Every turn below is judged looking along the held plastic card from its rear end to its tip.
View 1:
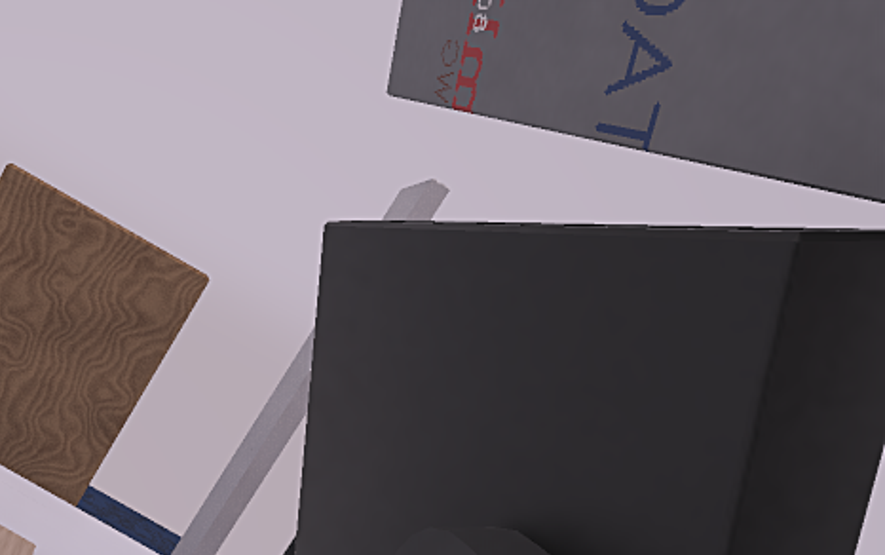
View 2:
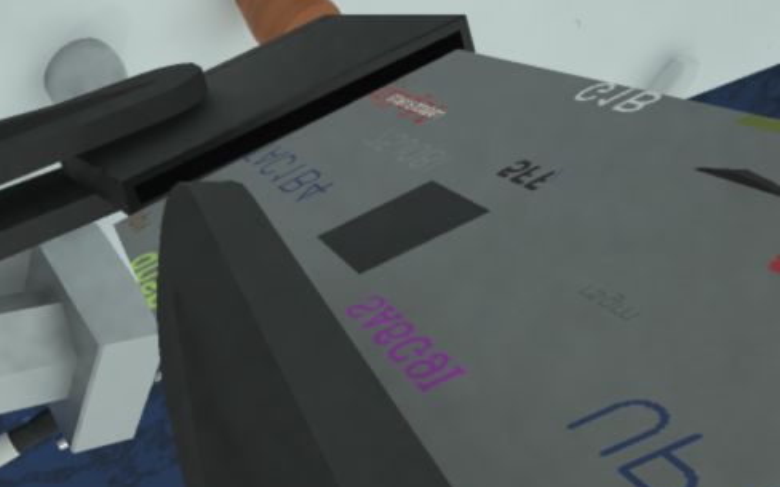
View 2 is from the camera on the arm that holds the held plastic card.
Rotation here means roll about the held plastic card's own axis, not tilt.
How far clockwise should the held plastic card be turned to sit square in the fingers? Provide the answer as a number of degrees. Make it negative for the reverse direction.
26.9
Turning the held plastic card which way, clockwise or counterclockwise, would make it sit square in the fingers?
Clockwise
